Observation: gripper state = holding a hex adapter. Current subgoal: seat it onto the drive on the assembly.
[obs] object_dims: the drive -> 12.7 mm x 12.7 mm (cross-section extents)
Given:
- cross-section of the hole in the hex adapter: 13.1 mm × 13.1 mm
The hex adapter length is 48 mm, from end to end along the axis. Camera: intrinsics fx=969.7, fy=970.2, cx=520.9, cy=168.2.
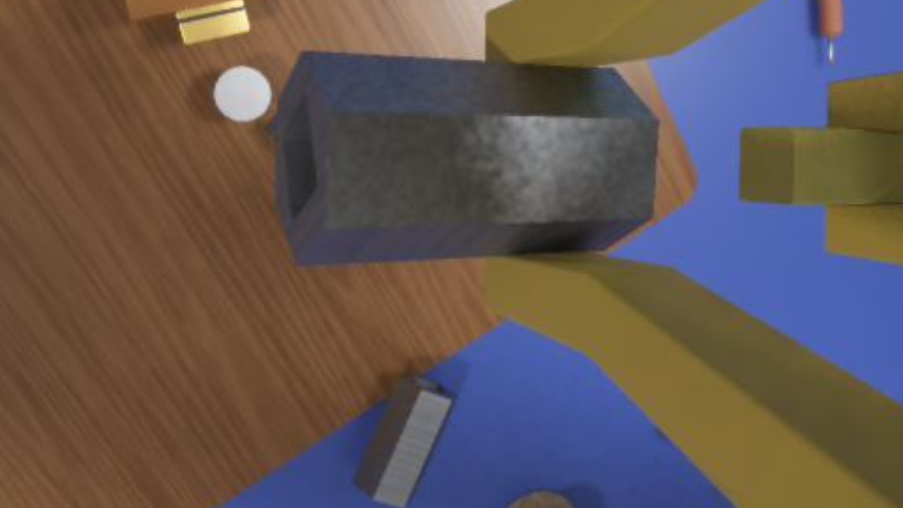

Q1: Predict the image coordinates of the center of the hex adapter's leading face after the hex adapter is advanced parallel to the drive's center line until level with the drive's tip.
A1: [759, 164]
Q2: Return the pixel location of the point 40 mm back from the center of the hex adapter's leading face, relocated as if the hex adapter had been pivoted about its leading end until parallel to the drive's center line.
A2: [360, 153]
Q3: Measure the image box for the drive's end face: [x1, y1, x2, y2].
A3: [738, 125, 795, 204]
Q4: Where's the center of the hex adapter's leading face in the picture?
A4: [610, 160]
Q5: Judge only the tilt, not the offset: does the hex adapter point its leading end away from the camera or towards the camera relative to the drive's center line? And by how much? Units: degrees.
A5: Towards, 2°
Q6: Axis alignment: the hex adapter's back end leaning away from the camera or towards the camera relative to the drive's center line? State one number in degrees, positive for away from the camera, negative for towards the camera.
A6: 2
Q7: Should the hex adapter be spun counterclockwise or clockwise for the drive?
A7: Clockwise
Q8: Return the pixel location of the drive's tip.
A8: [765, 164]
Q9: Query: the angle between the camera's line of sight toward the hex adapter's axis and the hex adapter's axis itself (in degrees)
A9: 57°
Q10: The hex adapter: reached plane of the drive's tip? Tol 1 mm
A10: No
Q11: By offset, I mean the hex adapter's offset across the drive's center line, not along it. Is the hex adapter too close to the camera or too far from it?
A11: Too far
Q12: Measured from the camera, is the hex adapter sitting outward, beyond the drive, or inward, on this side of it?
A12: Outward
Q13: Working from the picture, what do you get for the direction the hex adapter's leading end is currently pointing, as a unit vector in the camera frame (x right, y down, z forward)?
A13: [0.88, 0.00, 0.47]
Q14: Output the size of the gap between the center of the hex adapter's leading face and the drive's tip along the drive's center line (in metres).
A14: 0.030 m
